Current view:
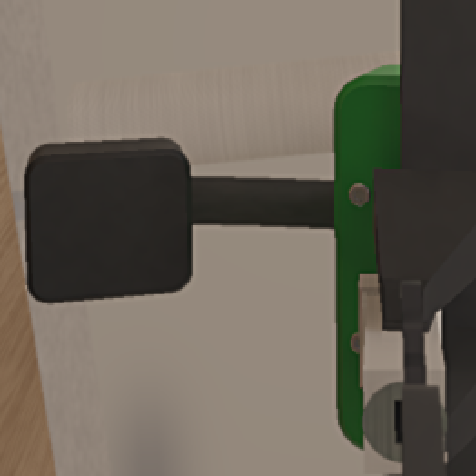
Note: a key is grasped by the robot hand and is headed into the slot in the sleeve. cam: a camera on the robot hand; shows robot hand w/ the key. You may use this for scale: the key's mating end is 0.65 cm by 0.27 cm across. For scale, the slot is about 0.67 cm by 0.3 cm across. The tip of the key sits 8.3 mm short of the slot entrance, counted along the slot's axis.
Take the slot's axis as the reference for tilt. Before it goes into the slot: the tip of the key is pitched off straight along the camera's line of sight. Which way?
Toward the lens
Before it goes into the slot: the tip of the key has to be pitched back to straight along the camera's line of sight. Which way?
Away from the lens
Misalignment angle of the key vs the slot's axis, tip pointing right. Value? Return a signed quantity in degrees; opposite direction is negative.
+1
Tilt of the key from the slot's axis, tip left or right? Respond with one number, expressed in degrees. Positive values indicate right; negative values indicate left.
+1
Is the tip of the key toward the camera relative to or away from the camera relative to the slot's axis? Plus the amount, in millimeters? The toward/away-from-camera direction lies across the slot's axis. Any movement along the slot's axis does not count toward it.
22.8 mm toward
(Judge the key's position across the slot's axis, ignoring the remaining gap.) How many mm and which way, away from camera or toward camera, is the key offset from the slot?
22.8 mm toward the camera.
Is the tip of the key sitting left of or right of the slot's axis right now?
right
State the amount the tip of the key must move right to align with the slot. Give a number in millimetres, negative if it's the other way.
-2.2
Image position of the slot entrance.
[404, 422]
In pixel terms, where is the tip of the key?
[410, 286]
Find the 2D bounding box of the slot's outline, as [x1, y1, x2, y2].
[394, 399, 414, 444]
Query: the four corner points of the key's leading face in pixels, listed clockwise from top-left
[400, 280], [420, 280], [420, 292], [400, 292]
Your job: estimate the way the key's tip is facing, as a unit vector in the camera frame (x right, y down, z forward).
[0.03, -0.35, 0.94]
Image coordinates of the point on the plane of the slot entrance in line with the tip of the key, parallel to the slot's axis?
[409, 269]
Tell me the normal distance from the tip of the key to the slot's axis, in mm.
22.9
